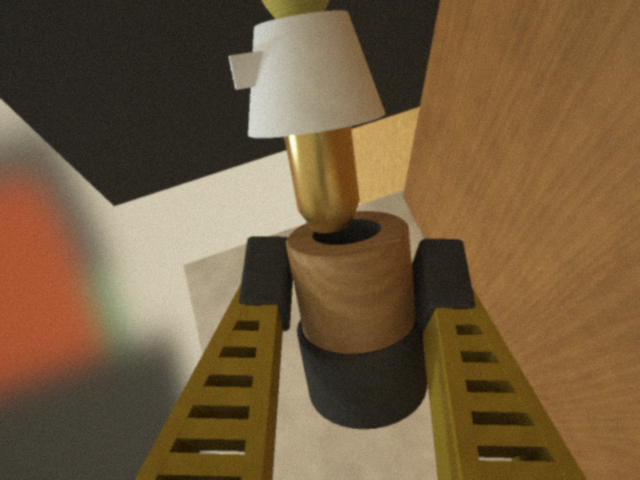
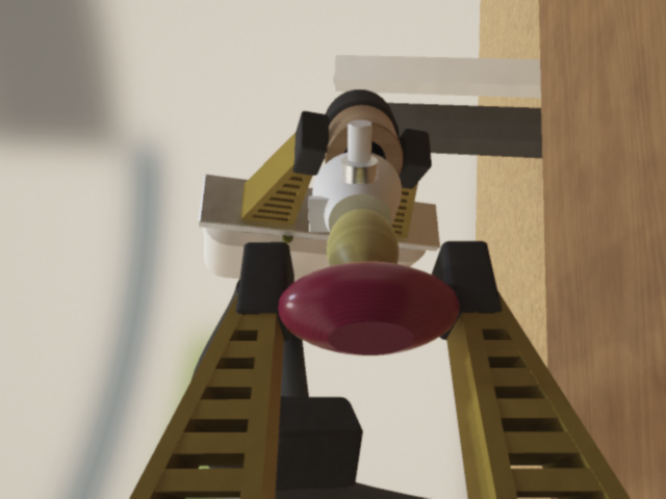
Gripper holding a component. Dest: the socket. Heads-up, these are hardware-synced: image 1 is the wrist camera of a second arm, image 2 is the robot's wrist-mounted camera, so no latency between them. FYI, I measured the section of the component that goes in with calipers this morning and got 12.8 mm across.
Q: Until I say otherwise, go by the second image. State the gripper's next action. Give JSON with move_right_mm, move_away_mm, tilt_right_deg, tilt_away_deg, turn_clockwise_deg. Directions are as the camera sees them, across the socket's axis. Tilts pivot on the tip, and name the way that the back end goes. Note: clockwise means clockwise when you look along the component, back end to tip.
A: {"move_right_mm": 3.3, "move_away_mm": -0.8, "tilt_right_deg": 0, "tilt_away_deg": 0, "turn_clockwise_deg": 0}
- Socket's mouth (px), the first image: (346, 231)
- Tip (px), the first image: (331, 225)
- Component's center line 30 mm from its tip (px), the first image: (308, 68)
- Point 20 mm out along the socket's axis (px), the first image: (333, 135)
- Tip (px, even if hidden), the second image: (354, 167)
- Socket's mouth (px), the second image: (363, 161)
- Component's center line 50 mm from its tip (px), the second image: (362, 248)
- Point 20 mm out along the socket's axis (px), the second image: (367, 186)
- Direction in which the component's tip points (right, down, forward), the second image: [0.00, -0.53, 0.85]
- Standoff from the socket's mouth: 2.4 mm
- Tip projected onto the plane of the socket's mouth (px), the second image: (354, 165)
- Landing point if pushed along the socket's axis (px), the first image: (333, 236)
